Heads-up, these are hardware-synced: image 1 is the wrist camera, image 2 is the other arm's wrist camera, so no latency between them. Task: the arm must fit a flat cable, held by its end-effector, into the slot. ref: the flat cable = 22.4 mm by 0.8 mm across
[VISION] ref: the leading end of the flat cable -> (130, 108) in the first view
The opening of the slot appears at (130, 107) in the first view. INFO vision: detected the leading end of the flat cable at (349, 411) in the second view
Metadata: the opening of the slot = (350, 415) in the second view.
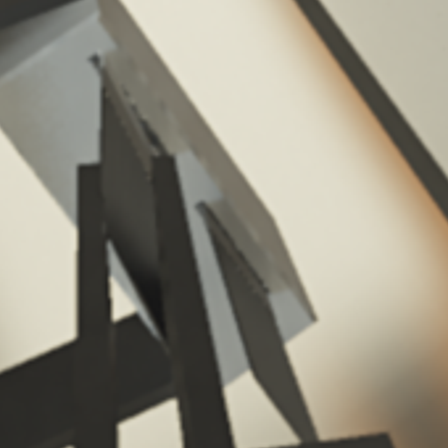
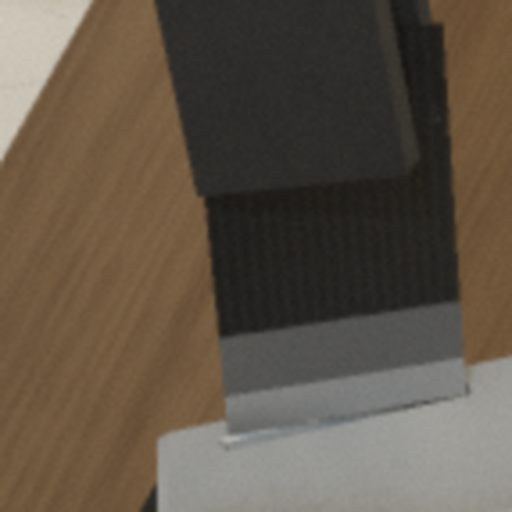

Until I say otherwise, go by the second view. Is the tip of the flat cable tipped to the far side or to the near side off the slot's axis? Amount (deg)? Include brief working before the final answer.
If it were straight, the flat cable would be seen about 60° from end-on
It's seen about 54° from end-on
Its back end leans 60 - 54 = 6° to the near side, so its tip points to the far side
Answer: 6° to the far side
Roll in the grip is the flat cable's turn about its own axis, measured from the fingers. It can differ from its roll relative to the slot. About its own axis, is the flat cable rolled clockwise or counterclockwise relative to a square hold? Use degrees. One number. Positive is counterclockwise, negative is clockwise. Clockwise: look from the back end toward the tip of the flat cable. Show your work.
Across its tip, its midline runs from (230, 432) to (464, 391)
Square in the fingers, that would run from (241, 403) to (461, 419)
So it's rolled about 21° counterclockwise
Answer: 21
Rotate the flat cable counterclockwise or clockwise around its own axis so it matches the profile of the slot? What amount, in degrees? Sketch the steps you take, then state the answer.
Across its tip, its midline runs from (230, 432) to (464, 391)
Matched to the slot, that would run from (230, 443) to (461, 382)
So it's rolled about 8° clockwise
Answer: 8° counterclockwise
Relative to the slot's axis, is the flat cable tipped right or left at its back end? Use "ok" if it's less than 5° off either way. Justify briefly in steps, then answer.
Tip at (349, 411)
20 mm back along its center line: (333, 220)
If it were straight, that would be at (339, 209)
The difference has a component of 5.6 px left
At about 10.91 px/mm, that's 5.6 / 10.91 = 0.5 mm
Its back end leans asin(0.5 / 20) = 1° that way, so its tip points right
Answer: ok
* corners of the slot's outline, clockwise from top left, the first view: (89, 59), (97, 53), (169, 154), (162, 159)
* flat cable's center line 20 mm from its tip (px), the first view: (132, 190)
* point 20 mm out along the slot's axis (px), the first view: (147, 184)
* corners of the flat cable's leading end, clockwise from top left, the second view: (230, 429), (463, 389), (464, 394), (230, 435)
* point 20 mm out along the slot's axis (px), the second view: (339, 213)
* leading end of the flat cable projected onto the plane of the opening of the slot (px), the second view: (350, 416)
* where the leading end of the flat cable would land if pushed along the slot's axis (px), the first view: (129, 107)
